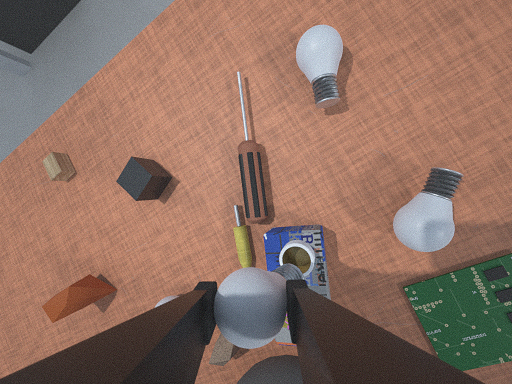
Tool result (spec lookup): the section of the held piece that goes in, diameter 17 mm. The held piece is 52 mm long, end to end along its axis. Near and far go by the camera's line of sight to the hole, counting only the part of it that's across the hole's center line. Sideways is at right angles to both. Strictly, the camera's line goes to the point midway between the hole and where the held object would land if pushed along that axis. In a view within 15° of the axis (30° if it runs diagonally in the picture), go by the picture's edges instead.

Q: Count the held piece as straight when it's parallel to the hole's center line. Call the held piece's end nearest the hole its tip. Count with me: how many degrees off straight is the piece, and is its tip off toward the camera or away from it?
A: 8 degrees, toward the camera.
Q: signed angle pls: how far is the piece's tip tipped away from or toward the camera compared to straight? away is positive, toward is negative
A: -8°
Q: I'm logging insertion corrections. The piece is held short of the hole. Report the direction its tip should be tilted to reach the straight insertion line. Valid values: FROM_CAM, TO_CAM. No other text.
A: FROM_CAM
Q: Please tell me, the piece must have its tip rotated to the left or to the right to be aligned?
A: To the left.
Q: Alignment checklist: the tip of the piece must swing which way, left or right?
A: left
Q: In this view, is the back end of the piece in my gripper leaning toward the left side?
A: Yes
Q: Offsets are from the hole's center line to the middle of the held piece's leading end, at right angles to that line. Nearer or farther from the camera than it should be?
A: farther
